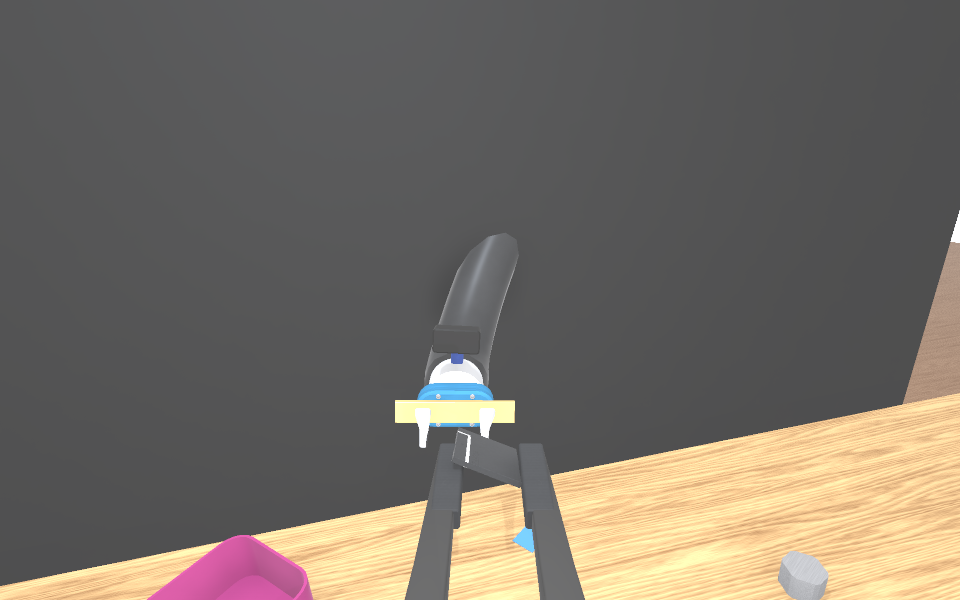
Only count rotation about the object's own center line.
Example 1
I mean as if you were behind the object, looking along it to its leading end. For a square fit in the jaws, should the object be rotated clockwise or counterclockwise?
counterclockwise
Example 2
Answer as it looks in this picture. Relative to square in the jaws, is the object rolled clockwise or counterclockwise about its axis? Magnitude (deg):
clockwise, 21°
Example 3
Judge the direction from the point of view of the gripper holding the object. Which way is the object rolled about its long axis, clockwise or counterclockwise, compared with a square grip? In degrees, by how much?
clockwise, 21°
